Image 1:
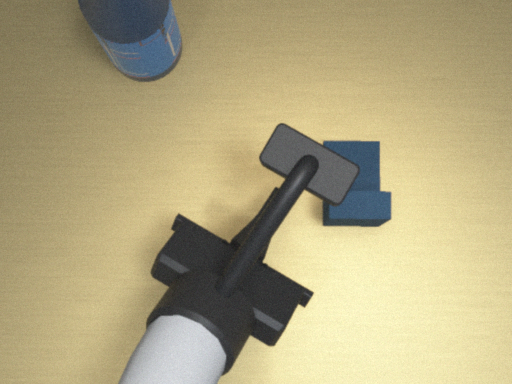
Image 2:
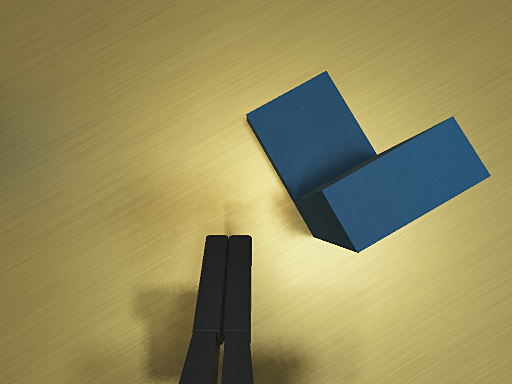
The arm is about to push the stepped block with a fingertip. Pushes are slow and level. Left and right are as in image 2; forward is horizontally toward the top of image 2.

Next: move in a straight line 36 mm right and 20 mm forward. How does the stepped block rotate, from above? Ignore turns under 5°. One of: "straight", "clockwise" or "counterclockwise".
straight

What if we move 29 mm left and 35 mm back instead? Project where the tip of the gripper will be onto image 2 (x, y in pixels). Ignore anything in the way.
(154, 335)

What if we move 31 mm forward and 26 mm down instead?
(234, 174)
